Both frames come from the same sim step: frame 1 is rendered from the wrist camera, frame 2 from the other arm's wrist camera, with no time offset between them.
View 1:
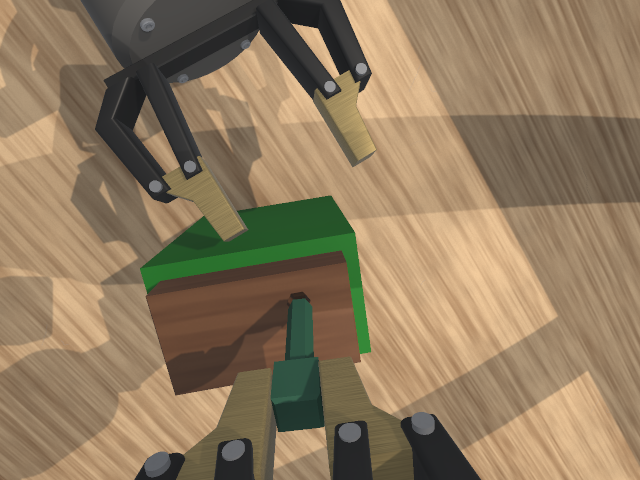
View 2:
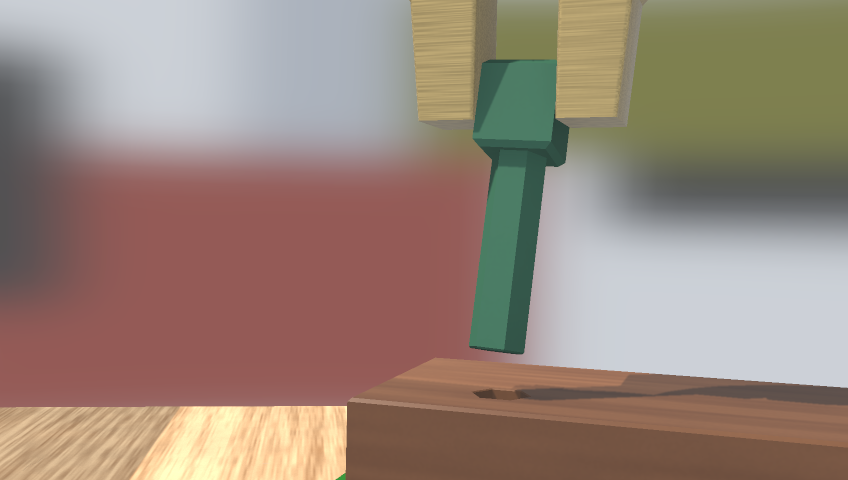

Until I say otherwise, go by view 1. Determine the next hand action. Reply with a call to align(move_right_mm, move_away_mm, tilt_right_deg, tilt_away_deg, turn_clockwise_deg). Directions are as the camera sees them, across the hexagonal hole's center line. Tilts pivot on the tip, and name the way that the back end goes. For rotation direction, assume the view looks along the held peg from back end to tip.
align(-0.6, 1.2, 1, -11, -2)
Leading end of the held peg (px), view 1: x=300, y=307
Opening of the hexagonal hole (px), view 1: x=298, y=302
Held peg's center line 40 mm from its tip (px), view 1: x=298, y=393
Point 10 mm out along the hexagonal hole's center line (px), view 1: x=298, y=313
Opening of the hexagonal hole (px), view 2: x=501, y=394
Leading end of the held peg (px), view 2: x=495, y=351
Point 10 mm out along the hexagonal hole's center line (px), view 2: x=502, y=332
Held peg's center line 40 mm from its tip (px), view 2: x=524, y=113
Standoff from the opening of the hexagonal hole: 7.1 mm
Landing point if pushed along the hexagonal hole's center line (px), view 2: x=494, y=394
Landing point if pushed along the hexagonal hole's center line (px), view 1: x=299, y=299
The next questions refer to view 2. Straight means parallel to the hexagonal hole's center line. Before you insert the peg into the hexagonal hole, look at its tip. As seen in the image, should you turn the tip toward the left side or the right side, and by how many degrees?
The right side, 5.4 degrees
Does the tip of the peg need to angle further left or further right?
Further right
